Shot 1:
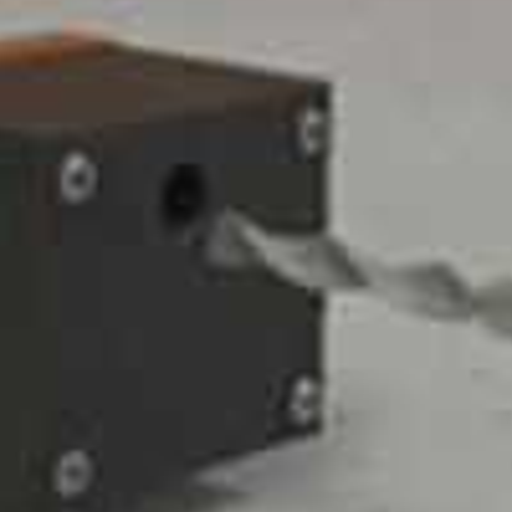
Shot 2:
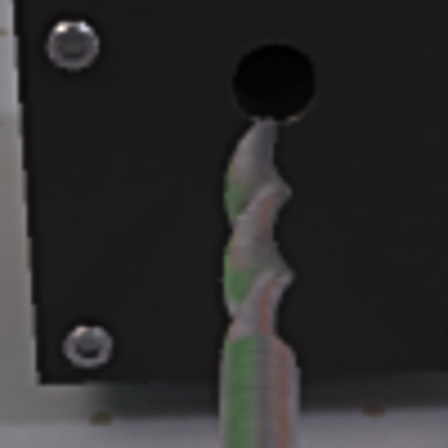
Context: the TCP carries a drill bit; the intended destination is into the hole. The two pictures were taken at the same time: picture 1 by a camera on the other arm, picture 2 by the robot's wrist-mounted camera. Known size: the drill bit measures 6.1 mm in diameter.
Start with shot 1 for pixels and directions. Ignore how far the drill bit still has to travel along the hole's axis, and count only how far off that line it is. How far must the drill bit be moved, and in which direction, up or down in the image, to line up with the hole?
3.3 mm up
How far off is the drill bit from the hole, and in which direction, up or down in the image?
3.3 mm down
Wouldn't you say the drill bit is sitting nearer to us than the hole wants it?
Yes
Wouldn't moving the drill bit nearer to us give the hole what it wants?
No
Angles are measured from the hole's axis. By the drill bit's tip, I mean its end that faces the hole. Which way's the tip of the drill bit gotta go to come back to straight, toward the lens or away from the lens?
Toward
